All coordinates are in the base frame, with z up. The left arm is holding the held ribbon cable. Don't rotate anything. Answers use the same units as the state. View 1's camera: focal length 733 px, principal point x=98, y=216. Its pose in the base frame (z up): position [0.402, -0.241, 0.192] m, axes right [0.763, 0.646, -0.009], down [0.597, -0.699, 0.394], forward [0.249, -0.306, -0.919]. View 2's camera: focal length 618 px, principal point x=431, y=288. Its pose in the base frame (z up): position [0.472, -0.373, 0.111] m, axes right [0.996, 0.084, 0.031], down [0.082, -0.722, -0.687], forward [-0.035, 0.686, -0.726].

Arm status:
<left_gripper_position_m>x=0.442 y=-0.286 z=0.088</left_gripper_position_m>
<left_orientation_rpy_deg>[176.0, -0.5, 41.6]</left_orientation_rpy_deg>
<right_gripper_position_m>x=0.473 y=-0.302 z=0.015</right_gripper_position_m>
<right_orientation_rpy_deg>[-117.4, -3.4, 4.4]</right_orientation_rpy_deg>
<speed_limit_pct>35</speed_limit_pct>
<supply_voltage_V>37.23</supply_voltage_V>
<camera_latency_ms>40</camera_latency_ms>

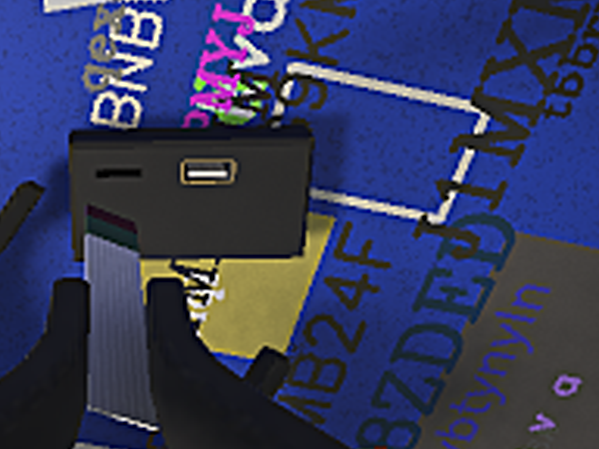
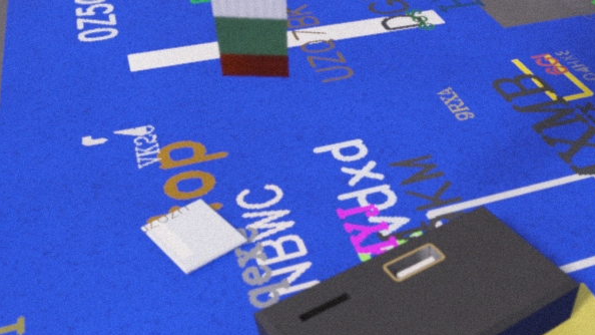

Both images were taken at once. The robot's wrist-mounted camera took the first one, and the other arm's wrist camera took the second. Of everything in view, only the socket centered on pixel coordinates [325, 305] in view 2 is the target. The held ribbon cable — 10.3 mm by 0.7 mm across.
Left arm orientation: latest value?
[176.0, -0.5, 41.6]
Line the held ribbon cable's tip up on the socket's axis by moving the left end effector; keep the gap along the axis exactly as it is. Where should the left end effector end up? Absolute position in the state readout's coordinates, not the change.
x=0.450 y=-0.291 z=0.088
